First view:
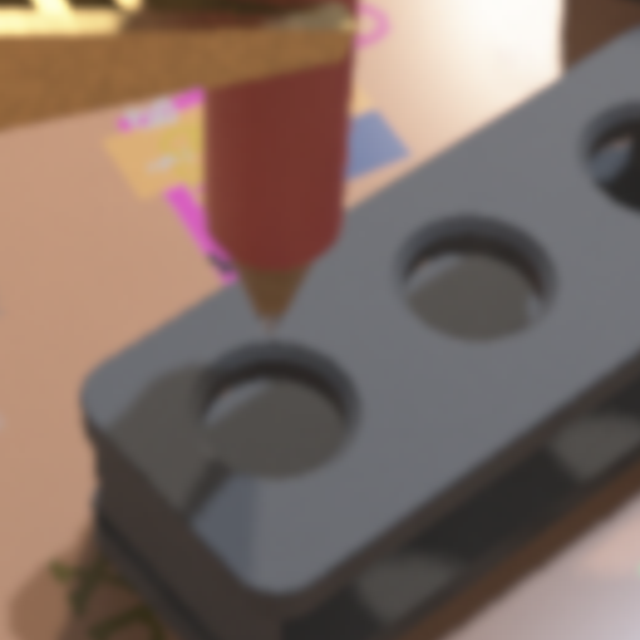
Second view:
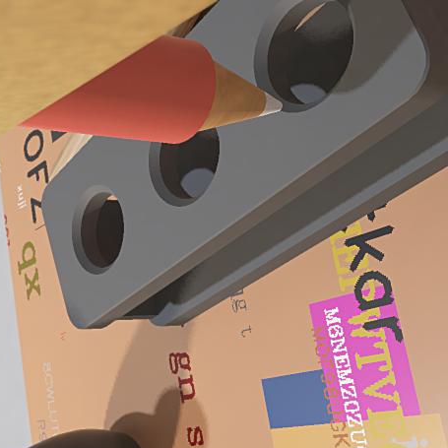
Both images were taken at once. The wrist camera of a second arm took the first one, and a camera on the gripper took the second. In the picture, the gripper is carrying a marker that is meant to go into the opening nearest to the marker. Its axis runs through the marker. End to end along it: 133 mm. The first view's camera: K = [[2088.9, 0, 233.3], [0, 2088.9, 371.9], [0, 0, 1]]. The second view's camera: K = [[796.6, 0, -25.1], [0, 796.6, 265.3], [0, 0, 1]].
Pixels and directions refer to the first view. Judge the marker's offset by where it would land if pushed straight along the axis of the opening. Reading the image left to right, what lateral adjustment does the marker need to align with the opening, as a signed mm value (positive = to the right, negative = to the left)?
+0.9 mm

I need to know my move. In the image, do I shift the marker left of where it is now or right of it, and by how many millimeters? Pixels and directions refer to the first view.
Right of it, 0.9 mm

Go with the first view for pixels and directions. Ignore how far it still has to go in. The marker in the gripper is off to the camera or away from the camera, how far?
Away from the camera, 10.4 mm.

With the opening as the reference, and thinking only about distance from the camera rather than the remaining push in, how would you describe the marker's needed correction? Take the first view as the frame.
Closer to the camera

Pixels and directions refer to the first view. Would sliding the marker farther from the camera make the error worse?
Yes
